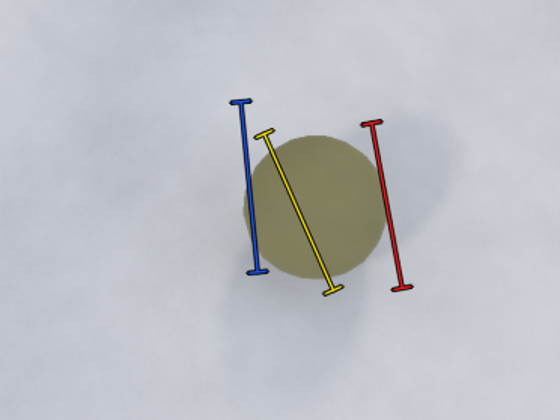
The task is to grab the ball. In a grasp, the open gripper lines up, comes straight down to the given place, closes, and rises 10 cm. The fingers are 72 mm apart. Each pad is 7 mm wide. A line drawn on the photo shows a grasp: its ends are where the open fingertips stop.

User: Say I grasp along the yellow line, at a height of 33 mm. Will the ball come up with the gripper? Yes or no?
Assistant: Yes
